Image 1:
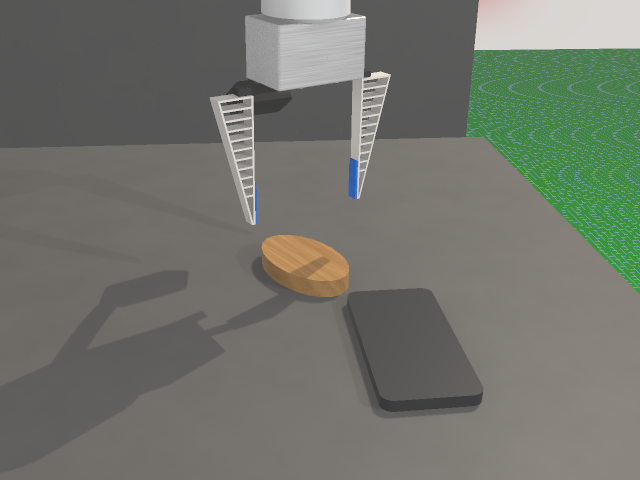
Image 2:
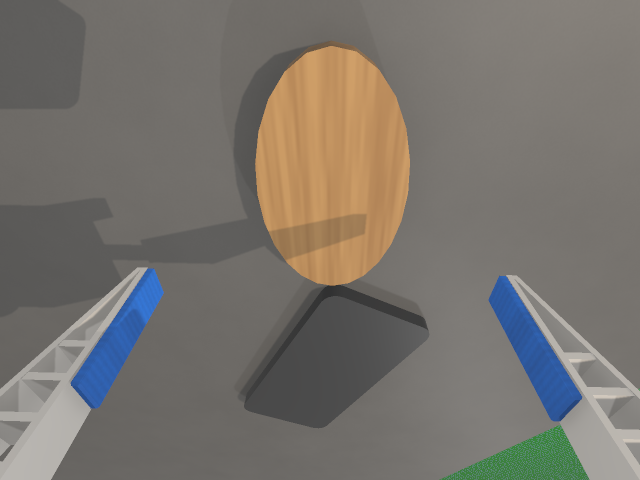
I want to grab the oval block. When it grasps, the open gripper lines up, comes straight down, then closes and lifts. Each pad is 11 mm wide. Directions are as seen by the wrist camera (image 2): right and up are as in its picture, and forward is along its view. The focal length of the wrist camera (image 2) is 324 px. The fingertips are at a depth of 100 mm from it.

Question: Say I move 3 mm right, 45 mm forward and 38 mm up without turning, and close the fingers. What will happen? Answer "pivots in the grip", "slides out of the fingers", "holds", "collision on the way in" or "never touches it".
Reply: holds

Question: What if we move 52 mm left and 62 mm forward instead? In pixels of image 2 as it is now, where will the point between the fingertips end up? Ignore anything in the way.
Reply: [219, 267]

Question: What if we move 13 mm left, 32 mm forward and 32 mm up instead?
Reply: [291, 195]
